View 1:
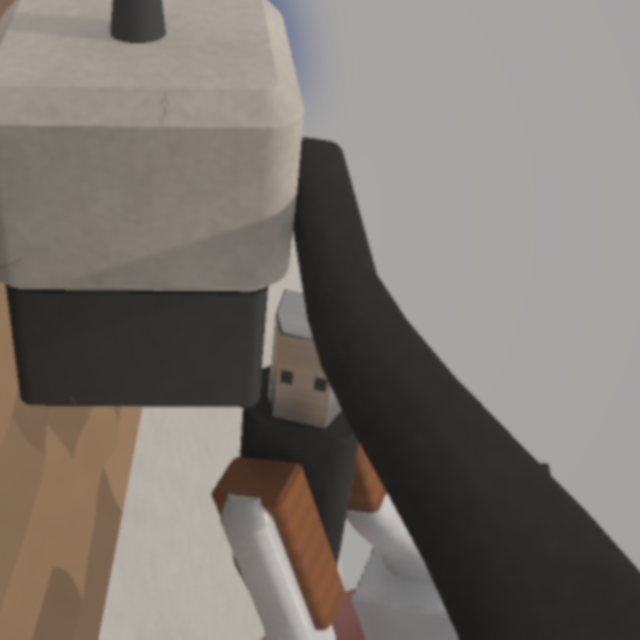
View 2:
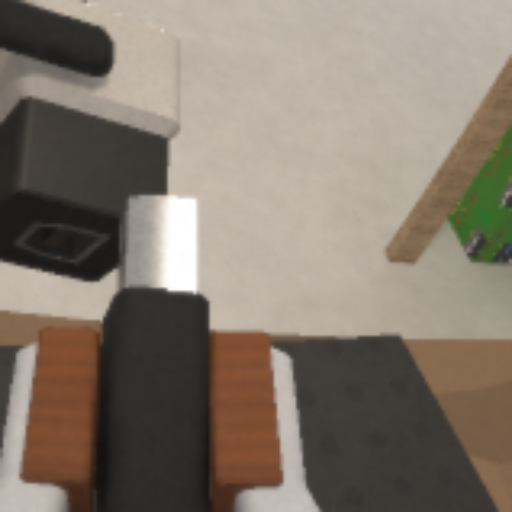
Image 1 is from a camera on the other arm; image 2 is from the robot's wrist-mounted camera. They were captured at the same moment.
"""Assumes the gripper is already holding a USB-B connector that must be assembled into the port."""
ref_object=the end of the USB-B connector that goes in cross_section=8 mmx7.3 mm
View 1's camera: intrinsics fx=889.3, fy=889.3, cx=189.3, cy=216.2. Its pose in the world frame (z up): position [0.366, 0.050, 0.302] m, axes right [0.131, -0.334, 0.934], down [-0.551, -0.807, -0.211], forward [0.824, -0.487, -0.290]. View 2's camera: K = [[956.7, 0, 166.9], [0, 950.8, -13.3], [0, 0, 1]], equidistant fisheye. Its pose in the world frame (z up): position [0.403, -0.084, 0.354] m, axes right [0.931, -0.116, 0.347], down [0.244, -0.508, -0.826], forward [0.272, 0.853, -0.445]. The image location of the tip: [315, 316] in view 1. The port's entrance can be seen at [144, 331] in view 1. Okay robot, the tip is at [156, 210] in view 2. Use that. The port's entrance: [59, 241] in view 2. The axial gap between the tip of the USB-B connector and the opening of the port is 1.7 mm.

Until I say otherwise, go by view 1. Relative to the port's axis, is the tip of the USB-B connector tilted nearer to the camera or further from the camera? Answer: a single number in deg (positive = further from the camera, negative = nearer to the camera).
0
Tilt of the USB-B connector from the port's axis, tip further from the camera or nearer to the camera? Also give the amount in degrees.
0°
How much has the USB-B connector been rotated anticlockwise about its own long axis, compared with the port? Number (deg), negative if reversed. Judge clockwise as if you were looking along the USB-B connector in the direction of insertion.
17
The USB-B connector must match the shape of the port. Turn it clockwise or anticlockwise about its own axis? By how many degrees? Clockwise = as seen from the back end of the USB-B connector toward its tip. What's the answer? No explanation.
clockwise, 17°
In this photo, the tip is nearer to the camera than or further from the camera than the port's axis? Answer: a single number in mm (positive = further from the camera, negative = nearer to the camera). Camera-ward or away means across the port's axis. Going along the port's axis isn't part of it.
5.8
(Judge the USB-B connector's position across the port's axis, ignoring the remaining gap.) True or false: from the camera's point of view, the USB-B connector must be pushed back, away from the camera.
False
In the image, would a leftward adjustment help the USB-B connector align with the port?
Yes
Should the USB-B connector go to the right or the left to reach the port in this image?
The left
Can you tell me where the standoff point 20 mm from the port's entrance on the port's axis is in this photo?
[147, 470]
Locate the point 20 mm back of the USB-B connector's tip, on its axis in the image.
[299, 449]
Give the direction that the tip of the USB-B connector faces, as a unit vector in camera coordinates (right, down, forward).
[0.01, -0.83, -0.56]
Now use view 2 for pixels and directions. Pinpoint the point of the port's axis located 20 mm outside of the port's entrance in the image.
[48, 393]
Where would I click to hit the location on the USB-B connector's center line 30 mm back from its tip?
[151, 471]
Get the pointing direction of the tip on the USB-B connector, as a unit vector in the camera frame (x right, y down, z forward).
[0.01, -0.76, 0.64]
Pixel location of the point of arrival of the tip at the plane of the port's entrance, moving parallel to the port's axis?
[156, 197]
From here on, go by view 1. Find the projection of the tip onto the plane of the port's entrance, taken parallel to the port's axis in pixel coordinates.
[316, 303]
